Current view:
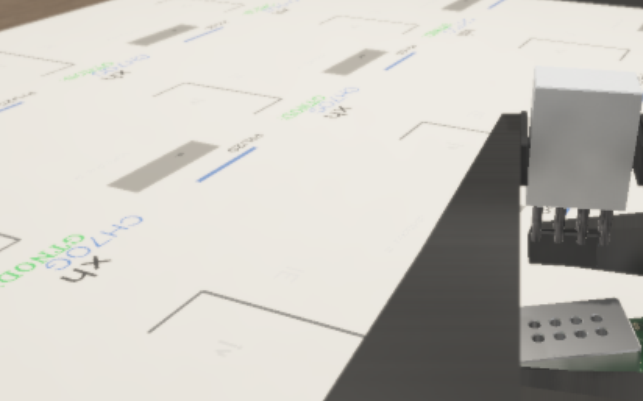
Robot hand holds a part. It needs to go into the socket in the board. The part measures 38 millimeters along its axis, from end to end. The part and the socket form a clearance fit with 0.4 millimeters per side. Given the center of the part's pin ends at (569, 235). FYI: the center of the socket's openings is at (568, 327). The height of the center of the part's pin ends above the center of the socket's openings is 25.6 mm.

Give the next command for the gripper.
Swing the part's top 4 degrees left and 3 degrees to the far side, pivoting on its lower end. Turn it 9 degrees counterclockwise, as seen from its top. Then push it straight in.
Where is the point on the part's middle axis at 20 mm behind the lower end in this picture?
(578, 157)
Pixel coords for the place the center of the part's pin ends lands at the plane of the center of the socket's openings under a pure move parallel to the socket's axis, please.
(566, 327)
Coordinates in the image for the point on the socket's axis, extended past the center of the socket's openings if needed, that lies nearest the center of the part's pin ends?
(571, 235)
